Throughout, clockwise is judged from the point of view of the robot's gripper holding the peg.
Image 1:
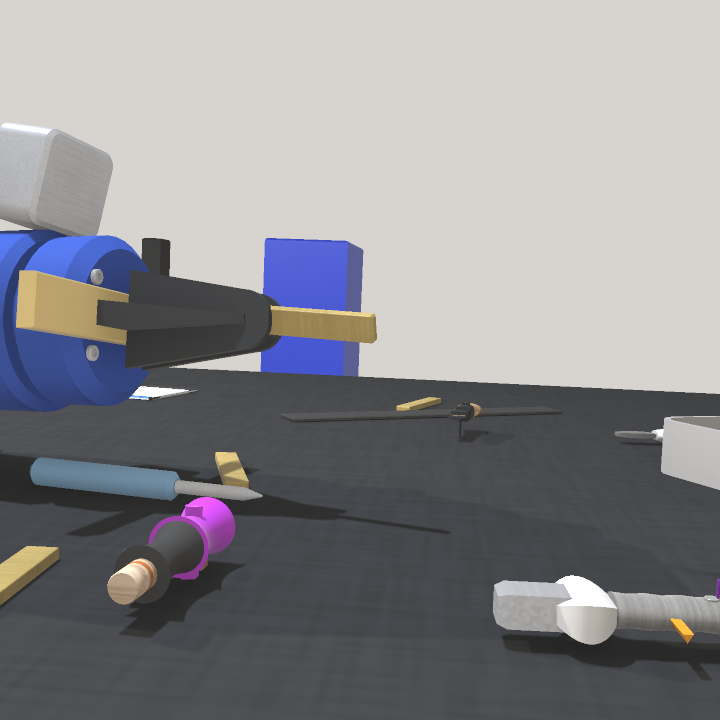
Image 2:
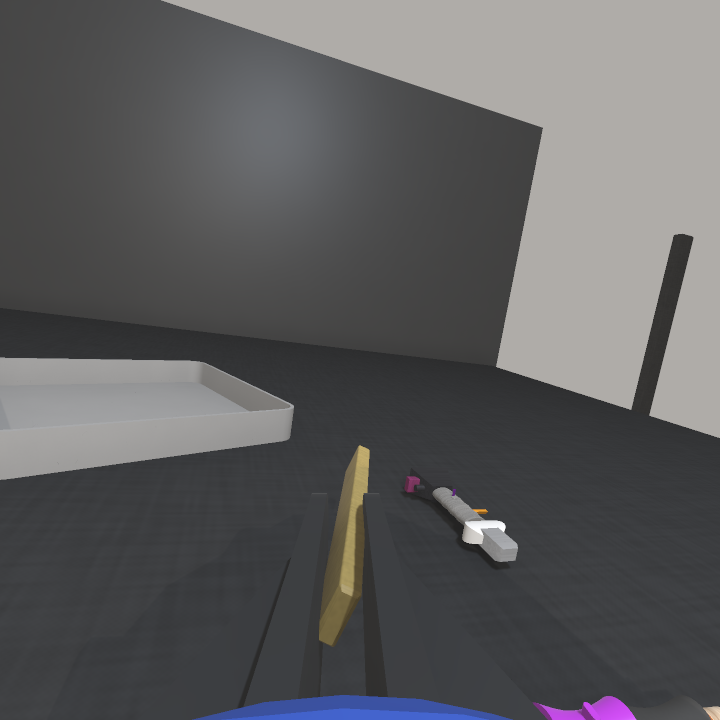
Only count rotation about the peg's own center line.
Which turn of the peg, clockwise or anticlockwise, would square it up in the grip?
Anticlockwise
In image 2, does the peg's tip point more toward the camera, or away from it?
Away
